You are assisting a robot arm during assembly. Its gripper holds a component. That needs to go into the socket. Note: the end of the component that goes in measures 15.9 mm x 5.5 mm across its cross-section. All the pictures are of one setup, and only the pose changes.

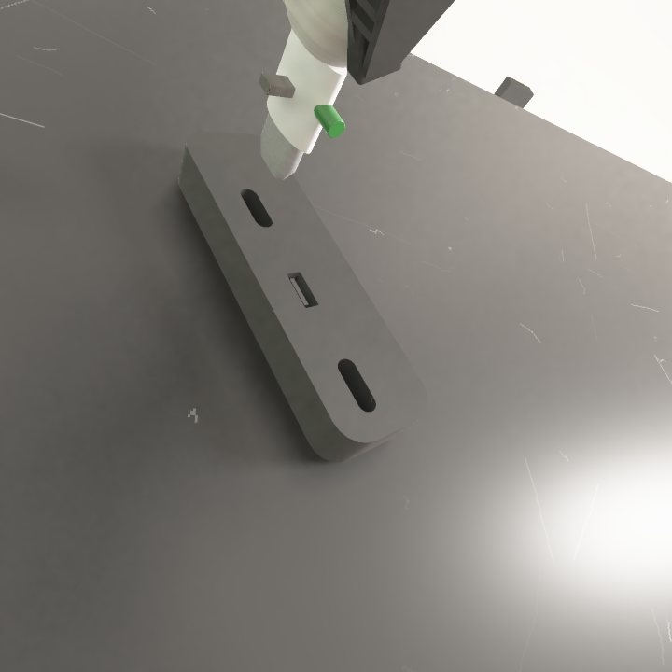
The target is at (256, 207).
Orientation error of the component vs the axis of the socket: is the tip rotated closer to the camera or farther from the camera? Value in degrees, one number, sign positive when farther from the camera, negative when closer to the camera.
0
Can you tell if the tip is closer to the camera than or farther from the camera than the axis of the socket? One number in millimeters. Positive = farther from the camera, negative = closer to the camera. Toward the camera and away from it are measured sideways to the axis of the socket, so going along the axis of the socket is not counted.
0.0

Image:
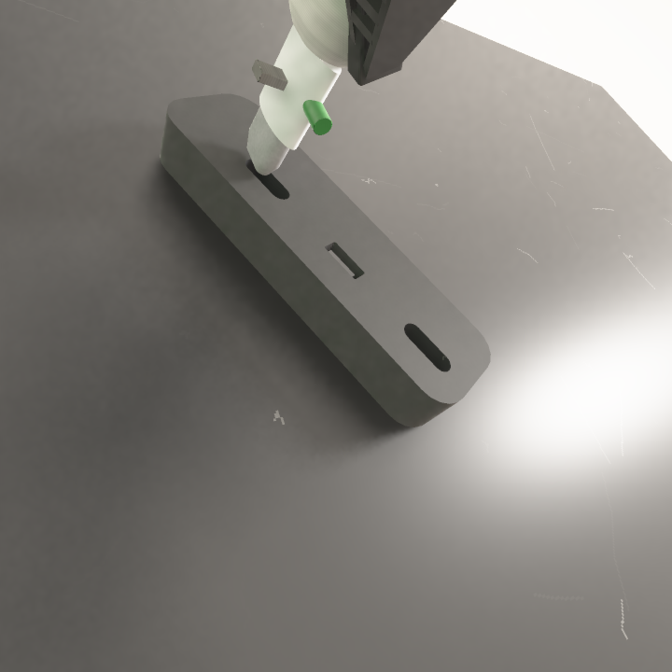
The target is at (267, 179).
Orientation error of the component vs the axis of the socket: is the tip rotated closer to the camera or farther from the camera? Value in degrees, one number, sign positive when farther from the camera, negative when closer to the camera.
-3
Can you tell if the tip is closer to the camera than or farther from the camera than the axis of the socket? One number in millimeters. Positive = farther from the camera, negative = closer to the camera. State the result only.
+3.0

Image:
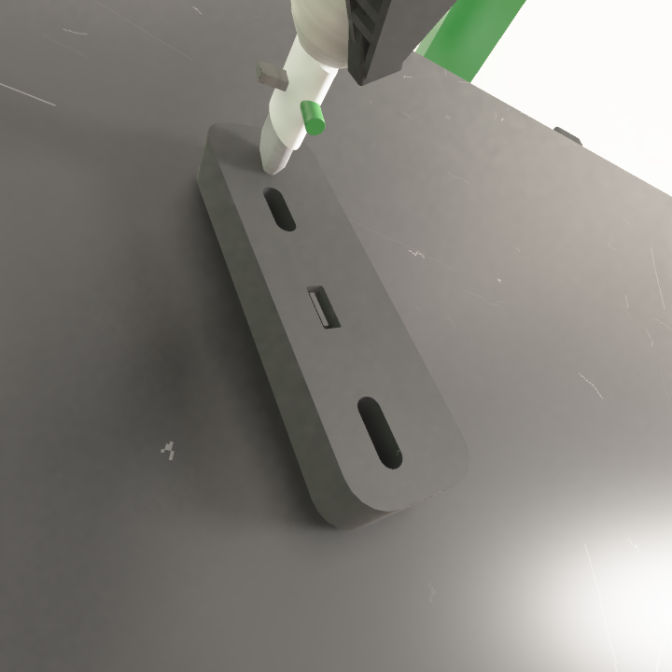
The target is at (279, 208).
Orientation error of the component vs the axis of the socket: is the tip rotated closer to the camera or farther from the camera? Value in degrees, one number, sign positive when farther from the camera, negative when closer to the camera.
+3
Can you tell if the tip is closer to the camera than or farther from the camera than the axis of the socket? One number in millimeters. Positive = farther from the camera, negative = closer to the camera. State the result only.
+17.2
